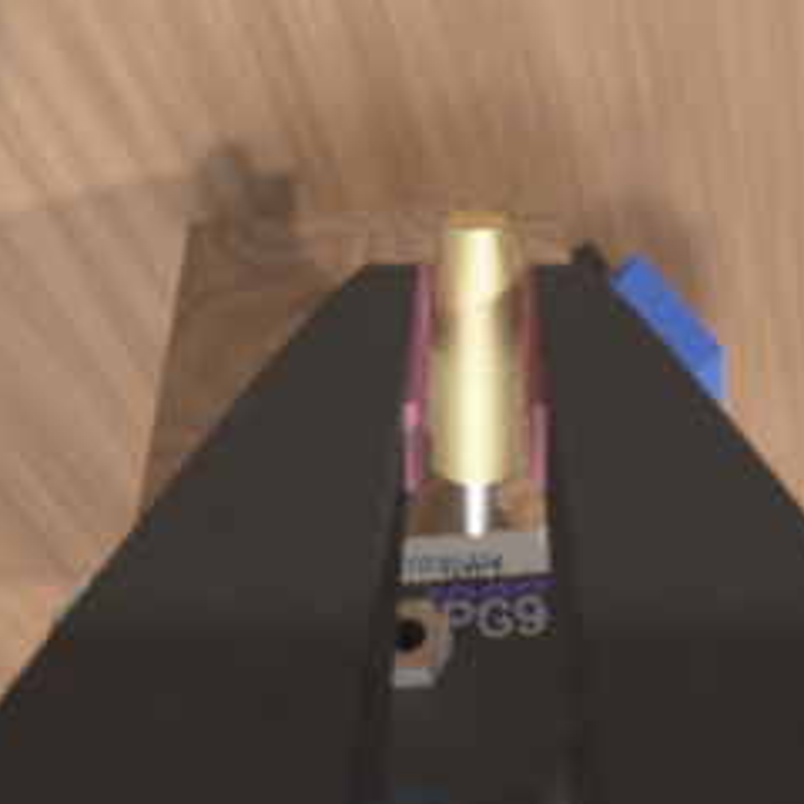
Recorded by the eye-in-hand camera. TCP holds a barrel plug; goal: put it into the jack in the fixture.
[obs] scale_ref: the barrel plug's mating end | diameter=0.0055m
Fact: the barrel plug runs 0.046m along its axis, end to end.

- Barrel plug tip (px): (475, 527)
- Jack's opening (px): (406, 634)
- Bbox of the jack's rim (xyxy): [386, 617, 426, 653]
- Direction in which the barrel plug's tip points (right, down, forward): [0.00, 0.90, 0.43]
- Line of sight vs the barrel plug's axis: 55.0°
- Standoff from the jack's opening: 10.3 mm
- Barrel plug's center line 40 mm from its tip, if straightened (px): (458, 323)
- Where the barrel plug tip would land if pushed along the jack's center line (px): (479, 569)
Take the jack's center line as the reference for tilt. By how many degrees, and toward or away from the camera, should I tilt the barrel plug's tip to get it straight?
18.6 degrees, away from the camera.
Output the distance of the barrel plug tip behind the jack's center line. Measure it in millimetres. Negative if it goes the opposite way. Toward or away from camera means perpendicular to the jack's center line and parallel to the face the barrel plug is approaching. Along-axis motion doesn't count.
+9.1
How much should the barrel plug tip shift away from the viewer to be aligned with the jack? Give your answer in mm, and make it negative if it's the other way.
-9.1
